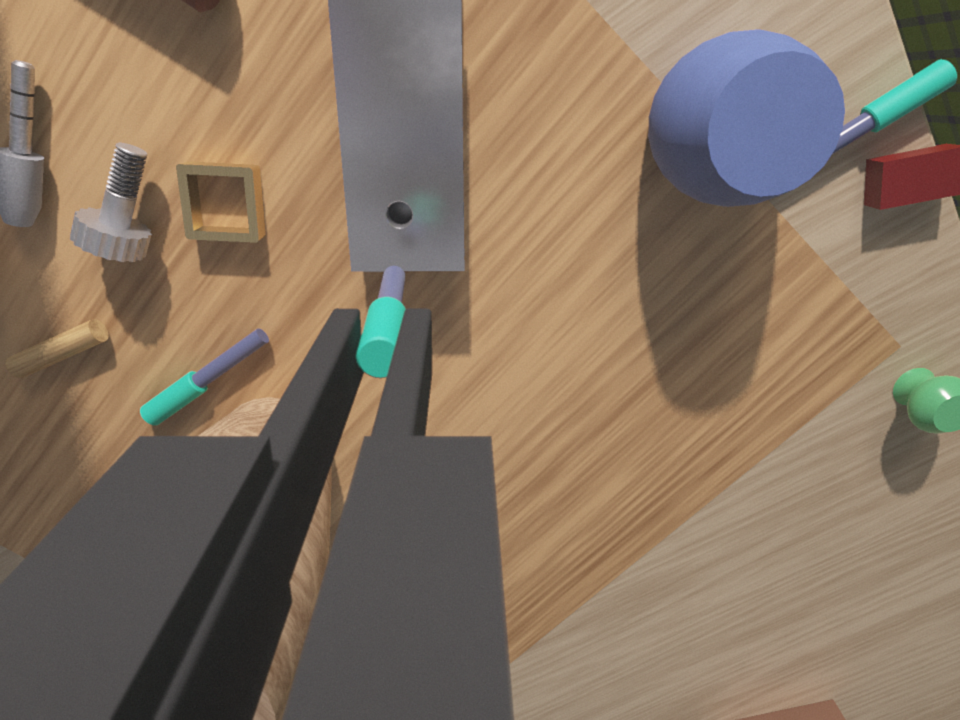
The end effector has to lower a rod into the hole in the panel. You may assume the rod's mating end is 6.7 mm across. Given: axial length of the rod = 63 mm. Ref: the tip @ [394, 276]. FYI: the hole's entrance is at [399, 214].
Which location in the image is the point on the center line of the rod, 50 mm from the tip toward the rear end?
[383, 337]
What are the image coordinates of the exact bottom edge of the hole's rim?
[399, 227]
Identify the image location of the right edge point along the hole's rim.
[412, 214]
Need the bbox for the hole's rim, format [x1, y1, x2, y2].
[386, 201, 412, 227]
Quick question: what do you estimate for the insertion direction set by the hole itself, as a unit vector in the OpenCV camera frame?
[-0.02, -0.40, 0.92]
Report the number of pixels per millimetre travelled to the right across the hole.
3.0
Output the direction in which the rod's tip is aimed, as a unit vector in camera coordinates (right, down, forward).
[-0.07, -0.41, 0.91]
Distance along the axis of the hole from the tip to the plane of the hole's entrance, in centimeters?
Hard to tell from nearly end-on: probably 0.80 to 3.10 cm. A side view would help.
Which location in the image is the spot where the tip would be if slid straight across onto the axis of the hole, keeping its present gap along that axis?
[391, 230]
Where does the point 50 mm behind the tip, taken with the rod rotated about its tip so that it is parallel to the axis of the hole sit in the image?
[372, 334]
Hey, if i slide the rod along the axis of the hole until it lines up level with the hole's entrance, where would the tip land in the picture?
[401, 256]
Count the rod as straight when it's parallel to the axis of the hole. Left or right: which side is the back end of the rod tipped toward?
Right
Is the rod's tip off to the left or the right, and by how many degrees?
The left, 3°
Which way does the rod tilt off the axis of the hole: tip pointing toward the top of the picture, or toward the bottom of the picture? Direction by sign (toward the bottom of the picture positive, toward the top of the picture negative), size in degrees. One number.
-1
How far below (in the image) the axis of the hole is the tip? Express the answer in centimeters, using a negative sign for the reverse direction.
1.43
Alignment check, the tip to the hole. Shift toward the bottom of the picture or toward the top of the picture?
Up
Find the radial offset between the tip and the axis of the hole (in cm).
1.43 cm
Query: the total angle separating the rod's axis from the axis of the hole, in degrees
3°
